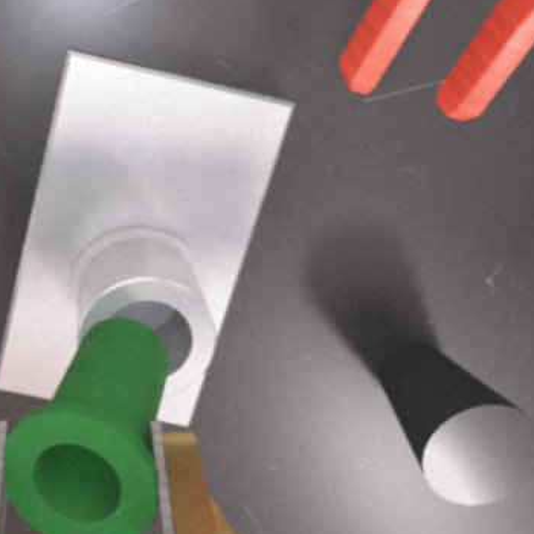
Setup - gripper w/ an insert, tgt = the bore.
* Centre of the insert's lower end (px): (124, 359)
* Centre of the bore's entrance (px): (146, 342)
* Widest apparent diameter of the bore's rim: 92 px
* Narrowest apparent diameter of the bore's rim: 81 px
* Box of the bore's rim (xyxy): [100, 300, 192, 381]
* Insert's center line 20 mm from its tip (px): (97, 429)
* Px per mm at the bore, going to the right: 5.4
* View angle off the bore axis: 32.0°
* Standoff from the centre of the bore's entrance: 2 mm
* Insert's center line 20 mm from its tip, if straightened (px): (133, 433)
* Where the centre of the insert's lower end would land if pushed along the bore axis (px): (123, 351)

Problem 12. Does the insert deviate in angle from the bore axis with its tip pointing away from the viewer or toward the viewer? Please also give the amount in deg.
Away, 2.8°

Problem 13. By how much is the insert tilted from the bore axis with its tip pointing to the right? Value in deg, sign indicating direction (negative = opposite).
15.6

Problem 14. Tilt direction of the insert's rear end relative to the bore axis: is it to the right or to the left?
Left

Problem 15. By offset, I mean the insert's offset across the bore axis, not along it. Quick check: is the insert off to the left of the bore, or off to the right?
It's off to the left.

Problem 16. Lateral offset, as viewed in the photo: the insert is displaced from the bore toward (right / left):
Left

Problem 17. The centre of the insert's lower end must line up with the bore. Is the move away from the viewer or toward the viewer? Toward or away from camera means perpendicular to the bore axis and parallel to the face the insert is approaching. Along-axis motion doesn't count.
Toward

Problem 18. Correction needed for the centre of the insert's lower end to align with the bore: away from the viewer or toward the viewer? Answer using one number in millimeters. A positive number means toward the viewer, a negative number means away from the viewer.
1
